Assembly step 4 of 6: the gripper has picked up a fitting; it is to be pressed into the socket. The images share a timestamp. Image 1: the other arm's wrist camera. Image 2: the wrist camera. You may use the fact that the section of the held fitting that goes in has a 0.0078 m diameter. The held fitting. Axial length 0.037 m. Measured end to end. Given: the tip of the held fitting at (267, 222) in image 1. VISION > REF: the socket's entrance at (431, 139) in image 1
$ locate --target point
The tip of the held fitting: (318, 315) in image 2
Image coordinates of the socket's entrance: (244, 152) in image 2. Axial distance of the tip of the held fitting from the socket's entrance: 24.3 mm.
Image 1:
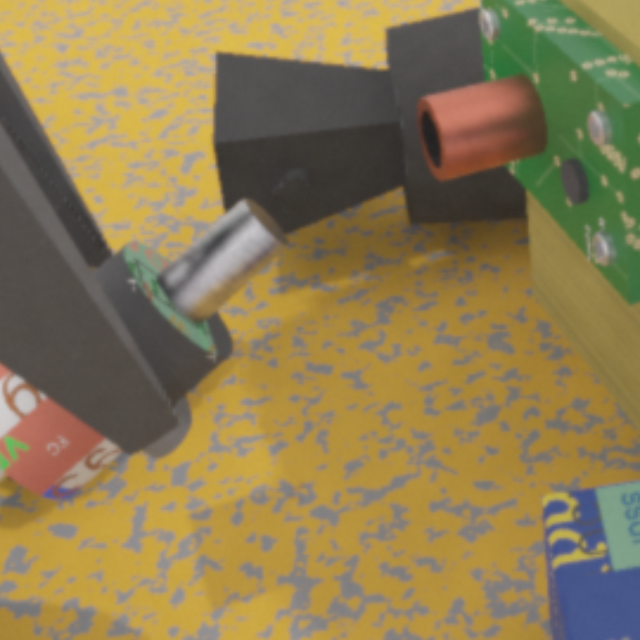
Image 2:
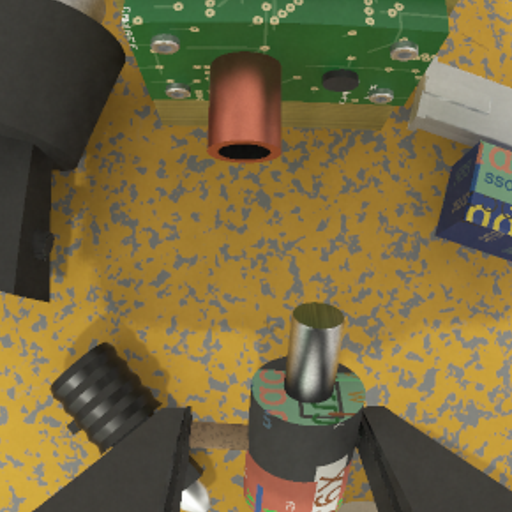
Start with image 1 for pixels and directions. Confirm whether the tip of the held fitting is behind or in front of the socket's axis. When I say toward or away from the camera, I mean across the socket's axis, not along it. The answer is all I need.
in front

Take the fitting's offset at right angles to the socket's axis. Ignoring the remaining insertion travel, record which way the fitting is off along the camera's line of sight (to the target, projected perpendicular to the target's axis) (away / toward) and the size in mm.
Toward, 10 mm

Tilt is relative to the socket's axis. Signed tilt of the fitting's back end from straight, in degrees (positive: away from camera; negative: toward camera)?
+20.7°

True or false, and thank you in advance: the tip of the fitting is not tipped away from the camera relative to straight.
True

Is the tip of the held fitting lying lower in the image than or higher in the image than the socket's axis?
lower

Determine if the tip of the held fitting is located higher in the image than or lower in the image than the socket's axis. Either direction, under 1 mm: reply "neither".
lower

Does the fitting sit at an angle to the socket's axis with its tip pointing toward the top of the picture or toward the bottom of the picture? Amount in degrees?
up, 27.2°

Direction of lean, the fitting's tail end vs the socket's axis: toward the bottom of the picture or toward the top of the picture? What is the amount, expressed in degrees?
down, 27.2°
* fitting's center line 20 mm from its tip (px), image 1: (135, 337)
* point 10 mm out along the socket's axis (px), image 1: (357, 158)
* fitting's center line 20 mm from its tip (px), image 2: (304, 420)
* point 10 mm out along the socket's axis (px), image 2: (242, 216)
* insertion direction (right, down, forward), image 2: [0.02, -0.98, 0.18]
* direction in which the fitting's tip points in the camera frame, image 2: [0.05, -0.92, -0.39]
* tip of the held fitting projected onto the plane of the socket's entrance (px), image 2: (318, 152)
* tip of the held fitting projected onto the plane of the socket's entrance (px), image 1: (461, 170)

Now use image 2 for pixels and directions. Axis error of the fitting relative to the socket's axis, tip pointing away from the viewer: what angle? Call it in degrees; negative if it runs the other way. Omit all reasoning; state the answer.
-33.5

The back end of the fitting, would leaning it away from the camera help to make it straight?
No
